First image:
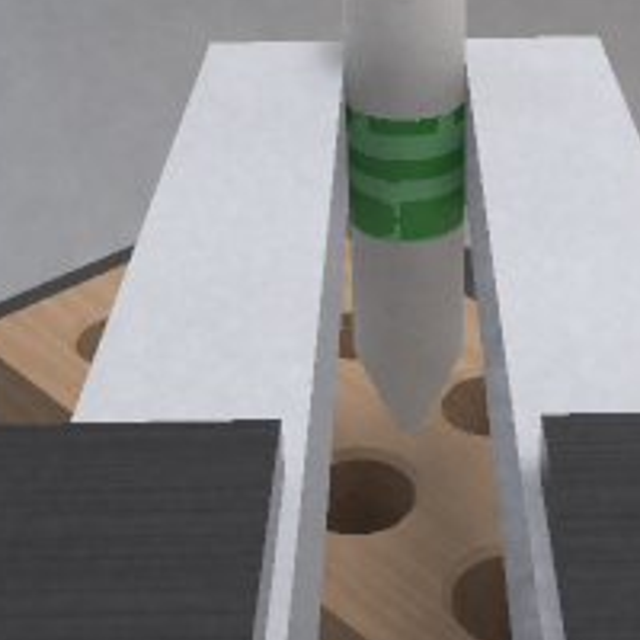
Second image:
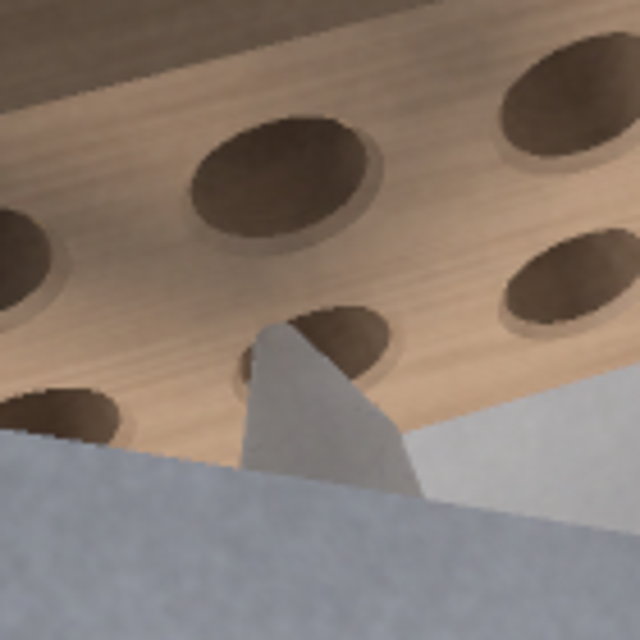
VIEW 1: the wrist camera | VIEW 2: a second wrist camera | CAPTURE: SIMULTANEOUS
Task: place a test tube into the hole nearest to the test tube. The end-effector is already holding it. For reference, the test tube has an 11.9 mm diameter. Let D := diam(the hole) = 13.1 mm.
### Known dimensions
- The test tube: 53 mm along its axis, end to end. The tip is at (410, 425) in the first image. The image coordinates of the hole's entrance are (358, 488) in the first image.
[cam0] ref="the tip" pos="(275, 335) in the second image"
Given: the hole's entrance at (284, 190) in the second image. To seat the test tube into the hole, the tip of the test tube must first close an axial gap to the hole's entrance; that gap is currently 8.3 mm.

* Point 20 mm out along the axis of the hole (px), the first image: (352, 340)
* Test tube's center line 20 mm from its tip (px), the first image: (408, 269)
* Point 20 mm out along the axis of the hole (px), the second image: (372, 422)
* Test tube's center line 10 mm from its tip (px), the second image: (317, 451)
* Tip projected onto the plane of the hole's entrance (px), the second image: (241, 243)
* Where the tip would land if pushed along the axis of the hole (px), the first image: (411, 484)
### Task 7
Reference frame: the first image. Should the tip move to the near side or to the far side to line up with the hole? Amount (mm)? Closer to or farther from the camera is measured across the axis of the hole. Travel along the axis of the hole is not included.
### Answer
0.4 mm to the near side
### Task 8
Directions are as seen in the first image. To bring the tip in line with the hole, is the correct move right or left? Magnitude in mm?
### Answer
6.1 mm left
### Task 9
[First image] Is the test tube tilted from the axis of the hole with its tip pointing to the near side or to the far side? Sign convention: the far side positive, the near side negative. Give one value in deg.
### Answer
0
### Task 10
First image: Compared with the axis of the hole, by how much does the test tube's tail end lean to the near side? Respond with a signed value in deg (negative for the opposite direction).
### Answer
0
